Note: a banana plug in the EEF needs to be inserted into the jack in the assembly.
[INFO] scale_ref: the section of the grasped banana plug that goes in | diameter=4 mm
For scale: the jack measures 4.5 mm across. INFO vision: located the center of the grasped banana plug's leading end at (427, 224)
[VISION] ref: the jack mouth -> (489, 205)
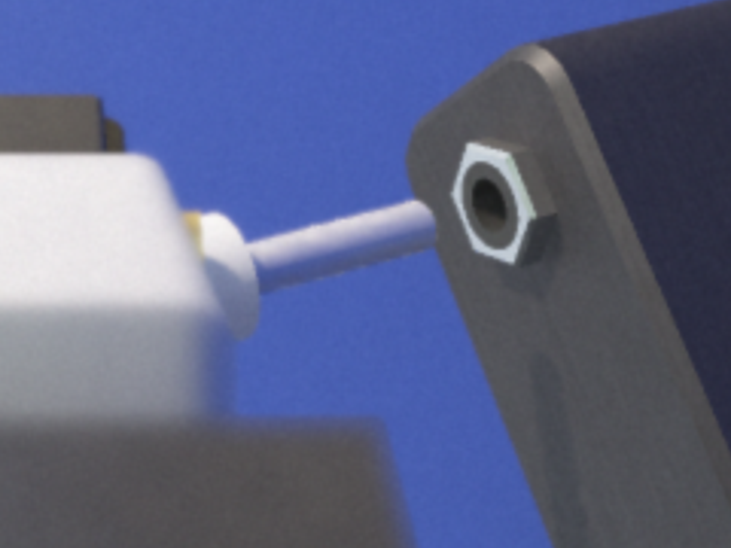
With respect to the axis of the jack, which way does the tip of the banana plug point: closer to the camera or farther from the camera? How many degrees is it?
0.0°

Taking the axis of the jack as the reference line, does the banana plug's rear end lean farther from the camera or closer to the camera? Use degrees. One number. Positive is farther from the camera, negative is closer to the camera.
0.0
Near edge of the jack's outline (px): (505, 201)
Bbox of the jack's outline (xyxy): [472, 177, 507, 233]
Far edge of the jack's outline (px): (473, 209)
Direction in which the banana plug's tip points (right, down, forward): [0.91, -0.19, 0.37]
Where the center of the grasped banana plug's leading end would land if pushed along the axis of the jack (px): (491, 207)
